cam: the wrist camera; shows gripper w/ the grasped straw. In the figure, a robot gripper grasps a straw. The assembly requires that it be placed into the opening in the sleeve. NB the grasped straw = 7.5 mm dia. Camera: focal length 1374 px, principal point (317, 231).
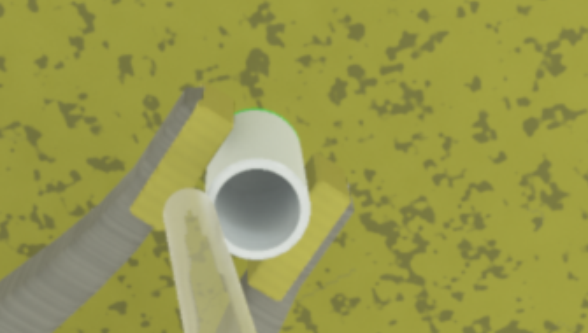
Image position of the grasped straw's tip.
(189, 213)
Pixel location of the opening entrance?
(257, 210)
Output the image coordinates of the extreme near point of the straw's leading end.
(189, 188)
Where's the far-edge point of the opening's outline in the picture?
(255, 251)
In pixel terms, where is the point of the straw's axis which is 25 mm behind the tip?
(201, 260)
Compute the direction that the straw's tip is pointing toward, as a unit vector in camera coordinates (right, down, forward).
[-0.15, -0.26, 0.95]
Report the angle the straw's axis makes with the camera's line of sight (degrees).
15
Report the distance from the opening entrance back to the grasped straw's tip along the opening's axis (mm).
3.1
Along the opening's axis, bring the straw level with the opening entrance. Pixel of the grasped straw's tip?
(190, 207)
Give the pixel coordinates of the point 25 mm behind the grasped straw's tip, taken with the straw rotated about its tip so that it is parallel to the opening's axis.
(182, 272)
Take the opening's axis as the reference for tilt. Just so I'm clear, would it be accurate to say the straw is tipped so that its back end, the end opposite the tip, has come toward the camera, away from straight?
Yes
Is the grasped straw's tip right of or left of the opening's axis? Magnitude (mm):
10.0 mm left
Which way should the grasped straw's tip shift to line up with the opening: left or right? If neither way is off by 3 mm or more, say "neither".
right
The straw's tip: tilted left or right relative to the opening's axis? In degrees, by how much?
5 degrees left
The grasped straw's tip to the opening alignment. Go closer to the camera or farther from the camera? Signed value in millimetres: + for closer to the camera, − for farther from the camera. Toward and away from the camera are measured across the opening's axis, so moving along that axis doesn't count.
-0.1
